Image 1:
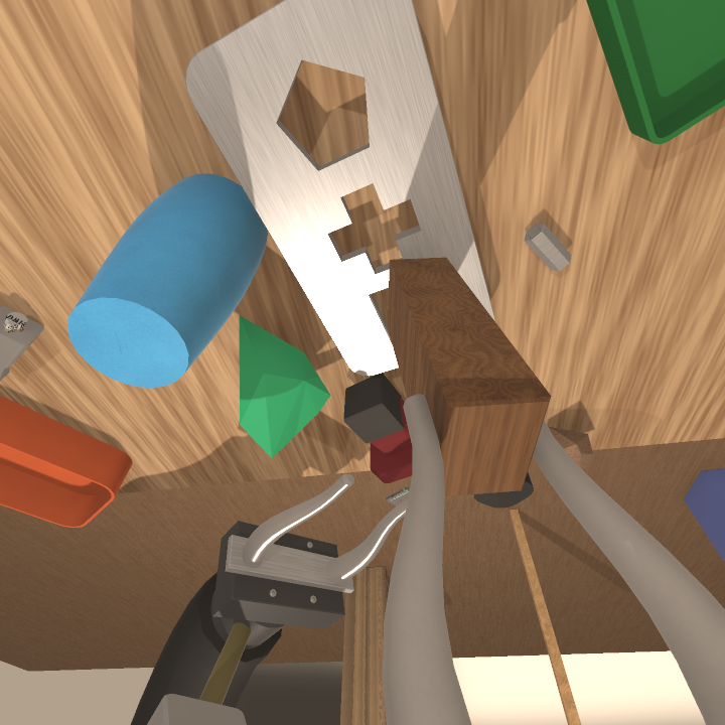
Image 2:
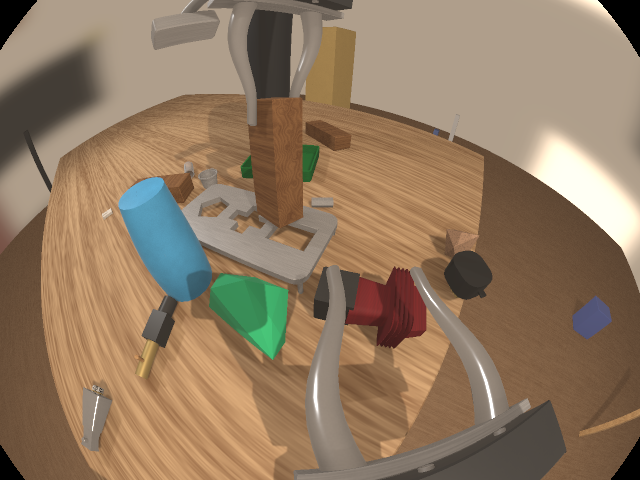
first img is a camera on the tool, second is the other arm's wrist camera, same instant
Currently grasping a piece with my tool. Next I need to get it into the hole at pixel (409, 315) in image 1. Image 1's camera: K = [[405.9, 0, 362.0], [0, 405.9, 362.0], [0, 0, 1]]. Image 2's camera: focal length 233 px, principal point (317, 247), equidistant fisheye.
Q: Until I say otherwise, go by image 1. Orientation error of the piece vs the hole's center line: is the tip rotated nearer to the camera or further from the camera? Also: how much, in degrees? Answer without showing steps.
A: Further, 6°
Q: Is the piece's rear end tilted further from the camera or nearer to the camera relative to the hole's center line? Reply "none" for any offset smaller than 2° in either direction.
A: Nearer
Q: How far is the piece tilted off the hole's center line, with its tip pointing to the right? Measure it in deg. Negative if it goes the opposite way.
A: -7
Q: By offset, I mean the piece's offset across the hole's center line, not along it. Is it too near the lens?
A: Yes
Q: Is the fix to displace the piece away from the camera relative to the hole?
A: Yes
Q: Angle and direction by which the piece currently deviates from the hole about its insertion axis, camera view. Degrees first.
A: 23° clockwise
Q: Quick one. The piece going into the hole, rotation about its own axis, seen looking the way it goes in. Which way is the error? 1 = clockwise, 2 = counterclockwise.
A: 1
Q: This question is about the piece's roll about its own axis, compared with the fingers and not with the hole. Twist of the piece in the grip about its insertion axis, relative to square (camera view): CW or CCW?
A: CCW
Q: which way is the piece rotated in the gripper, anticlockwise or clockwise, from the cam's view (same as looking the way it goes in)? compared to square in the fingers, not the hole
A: anticlockwise
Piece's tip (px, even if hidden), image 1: (415, 293)
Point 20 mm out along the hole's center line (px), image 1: (411, 335)
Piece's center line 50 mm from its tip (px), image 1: (437, 341)
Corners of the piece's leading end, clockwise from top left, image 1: (391, 260), (443, 258), (437, 323), (389, 325)
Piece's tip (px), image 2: (279, 216)
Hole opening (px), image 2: (291, 233)
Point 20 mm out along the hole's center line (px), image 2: (290, 217)
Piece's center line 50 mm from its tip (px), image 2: (276, 169)
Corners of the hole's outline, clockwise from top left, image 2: (281, 217), (317, 229), (303, 250), (265, 237)
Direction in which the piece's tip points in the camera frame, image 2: [-0.02, 0.78, 0.63]
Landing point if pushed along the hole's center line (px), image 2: (280, 222)
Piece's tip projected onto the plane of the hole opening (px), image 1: (414, 285)
